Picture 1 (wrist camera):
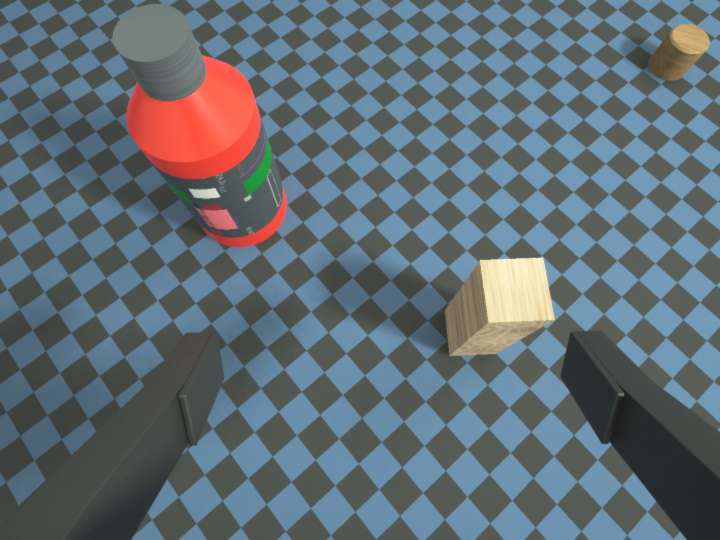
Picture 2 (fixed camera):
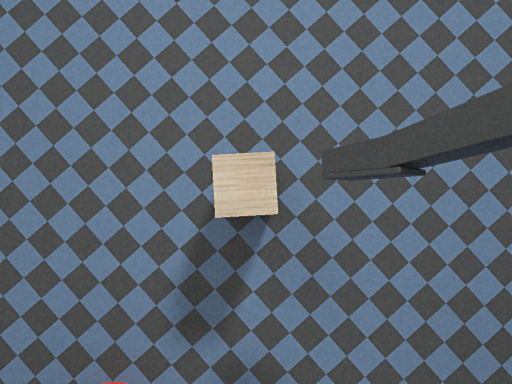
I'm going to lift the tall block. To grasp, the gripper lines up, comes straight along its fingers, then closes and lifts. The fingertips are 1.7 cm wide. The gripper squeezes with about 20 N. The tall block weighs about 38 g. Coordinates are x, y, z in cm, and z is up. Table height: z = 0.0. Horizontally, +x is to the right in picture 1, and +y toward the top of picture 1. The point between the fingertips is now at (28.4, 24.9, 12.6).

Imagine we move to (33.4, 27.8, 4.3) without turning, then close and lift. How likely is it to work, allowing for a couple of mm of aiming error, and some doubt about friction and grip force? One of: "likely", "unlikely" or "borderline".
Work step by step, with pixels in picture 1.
Open fingertips: (373, 323) and (585, 322)
Their height above the table: 4.3 cm
Way in: clear.
The fingers overlap it by 2.2 cm from their tips.
Width at the pads: 2.7 cm
Once gripped, the pads press on it head-on.
Weight: about 38 g
Center of mass: (489, 314)
The pads can hold that.
Answer: likely
